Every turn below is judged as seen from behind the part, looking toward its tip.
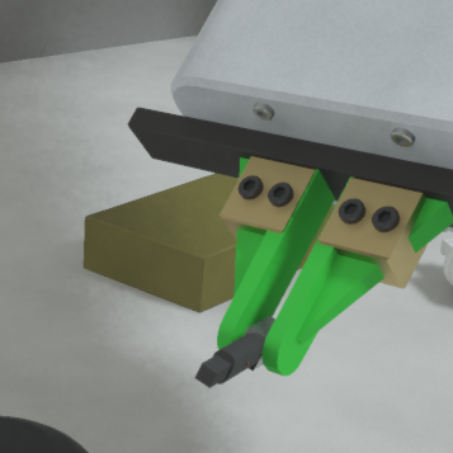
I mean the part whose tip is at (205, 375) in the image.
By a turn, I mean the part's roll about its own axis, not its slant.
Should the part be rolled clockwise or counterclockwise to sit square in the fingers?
Clockwise

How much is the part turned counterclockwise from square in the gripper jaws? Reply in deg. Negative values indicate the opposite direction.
18.8
